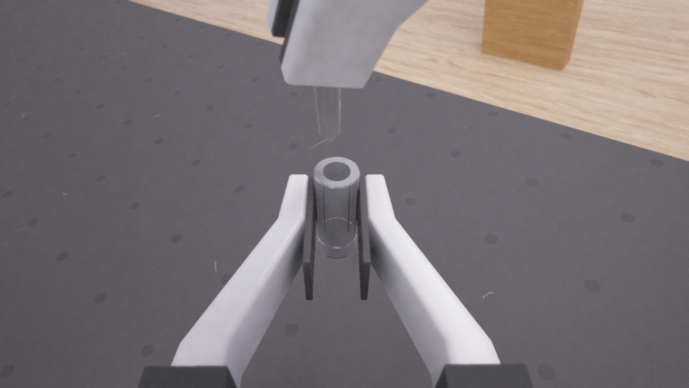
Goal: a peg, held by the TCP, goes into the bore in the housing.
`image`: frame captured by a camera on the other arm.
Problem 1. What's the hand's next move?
Tilt the peg's rear end 15° further from the camera, pivoting on its tip. Shift the peg 1.9 mm to the right and 6.7 mm nearer to the camera. Then guide it straight in.
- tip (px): (330, 138)
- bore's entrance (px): (336, 171)
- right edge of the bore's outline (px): (350, 171)
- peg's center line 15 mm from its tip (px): (328, 104)
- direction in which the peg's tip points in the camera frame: [0.01, 0.48, 0.88]
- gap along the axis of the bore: 7.2 mm
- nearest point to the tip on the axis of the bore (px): (336, 153)
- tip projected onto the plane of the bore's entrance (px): (330, 156)
